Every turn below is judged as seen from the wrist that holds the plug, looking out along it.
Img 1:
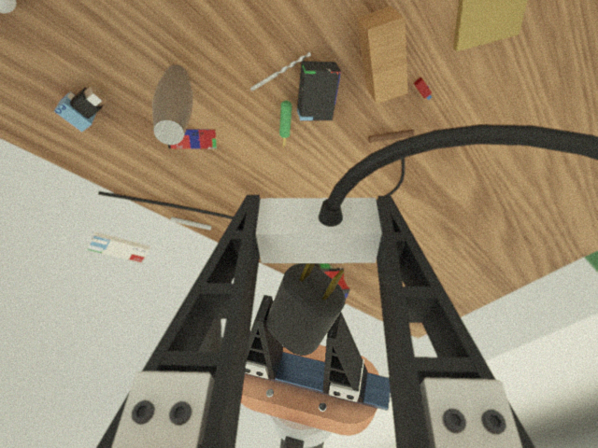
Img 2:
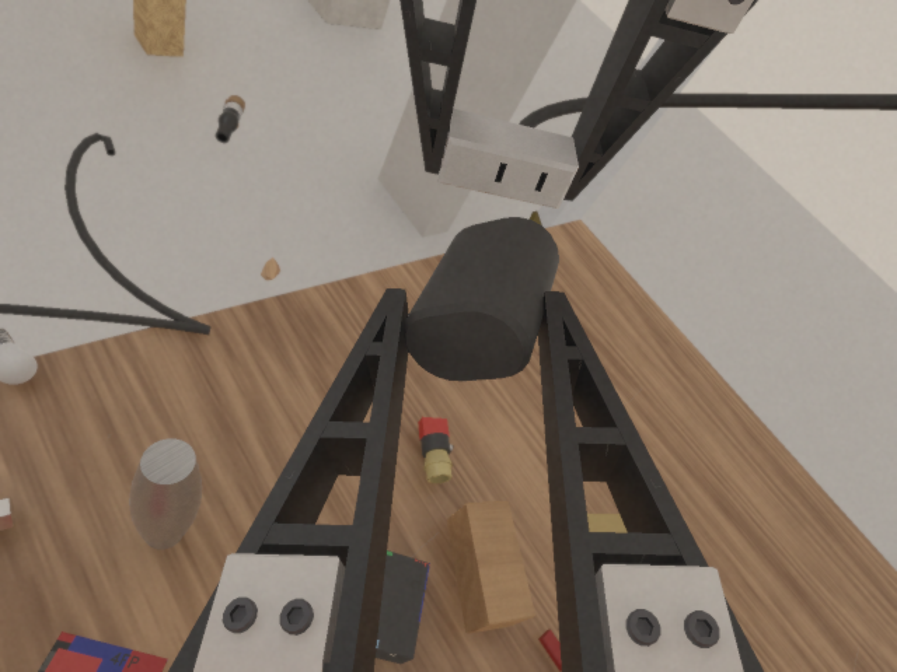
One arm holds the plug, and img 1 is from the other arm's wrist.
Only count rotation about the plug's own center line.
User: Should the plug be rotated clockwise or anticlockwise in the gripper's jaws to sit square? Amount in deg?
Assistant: Clockwise, 23 degrees
